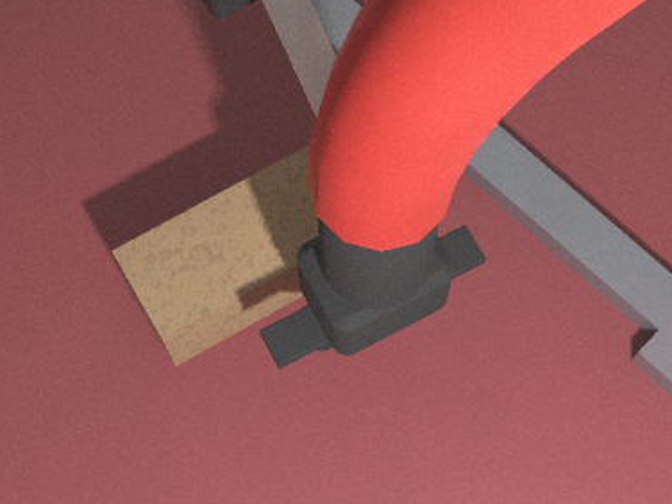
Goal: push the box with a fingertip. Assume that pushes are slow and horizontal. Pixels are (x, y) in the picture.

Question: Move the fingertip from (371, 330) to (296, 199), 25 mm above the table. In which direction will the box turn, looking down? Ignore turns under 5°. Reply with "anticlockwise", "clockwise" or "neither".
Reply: anticlockwise
